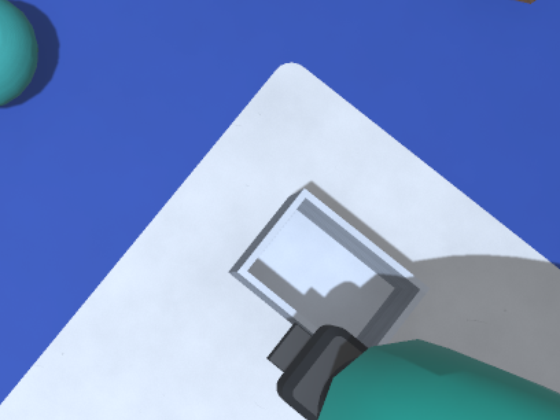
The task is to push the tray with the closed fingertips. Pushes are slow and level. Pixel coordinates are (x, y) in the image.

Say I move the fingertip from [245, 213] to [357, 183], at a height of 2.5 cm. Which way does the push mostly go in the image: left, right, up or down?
right

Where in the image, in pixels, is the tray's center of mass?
[322, 279]

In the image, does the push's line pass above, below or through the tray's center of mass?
Above it

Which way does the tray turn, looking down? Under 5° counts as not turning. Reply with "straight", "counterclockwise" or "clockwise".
clockwise
